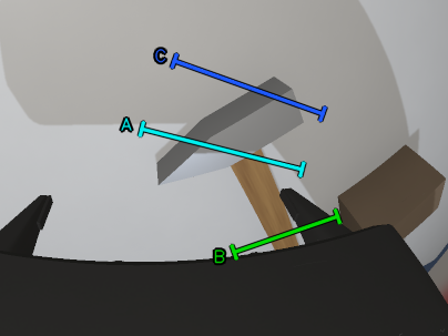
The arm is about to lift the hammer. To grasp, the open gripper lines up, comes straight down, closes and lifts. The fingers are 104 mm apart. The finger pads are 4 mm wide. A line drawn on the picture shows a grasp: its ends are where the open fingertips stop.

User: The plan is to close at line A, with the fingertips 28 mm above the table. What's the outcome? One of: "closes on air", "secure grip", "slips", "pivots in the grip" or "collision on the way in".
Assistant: closes on air
